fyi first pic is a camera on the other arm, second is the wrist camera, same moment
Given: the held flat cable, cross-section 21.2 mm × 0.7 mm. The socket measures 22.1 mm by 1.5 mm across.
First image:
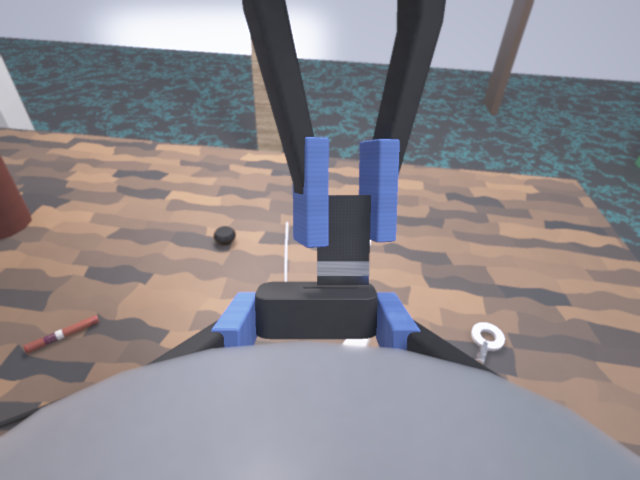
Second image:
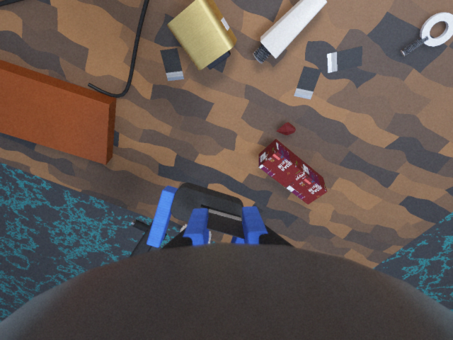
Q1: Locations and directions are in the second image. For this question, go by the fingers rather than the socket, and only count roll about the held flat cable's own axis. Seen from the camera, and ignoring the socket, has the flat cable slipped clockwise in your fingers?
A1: Yes
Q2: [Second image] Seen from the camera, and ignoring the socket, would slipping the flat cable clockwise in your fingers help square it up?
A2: No
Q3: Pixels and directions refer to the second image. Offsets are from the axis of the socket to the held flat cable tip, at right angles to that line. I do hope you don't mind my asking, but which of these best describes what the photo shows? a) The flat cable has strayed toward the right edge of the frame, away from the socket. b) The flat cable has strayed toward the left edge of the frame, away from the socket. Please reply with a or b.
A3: a
